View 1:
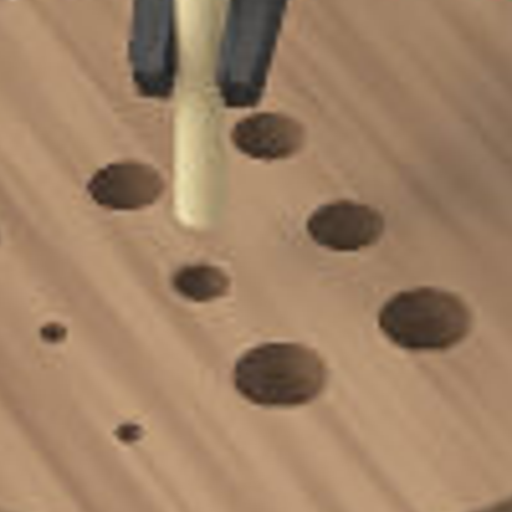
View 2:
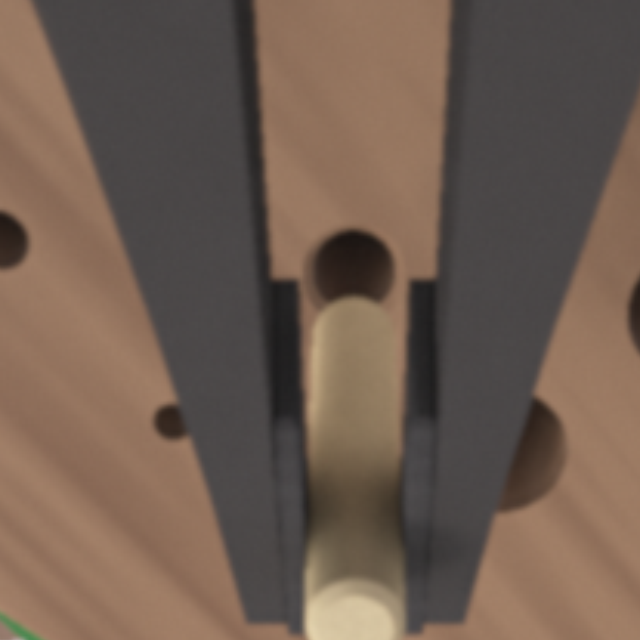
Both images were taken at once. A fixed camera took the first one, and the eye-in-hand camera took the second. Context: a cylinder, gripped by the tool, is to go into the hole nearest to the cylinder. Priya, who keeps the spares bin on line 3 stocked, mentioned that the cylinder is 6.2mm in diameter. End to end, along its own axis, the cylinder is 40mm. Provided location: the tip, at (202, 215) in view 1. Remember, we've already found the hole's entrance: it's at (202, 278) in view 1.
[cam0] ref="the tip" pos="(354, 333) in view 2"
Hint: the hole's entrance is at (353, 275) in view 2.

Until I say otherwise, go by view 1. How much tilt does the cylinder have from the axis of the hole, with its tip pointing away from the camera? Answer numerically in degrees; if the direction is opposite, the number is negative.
0
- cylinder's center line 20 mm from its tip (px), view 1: (202, 85)
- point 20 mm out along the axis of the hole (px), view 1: (202, 150)
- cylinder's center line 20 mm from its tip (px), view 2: (354, 466)
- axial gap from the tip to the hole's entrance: 10 mm
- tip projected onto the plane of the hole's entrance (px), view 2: (353, 275)
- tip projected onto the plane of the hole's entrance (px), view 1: (202, 278)
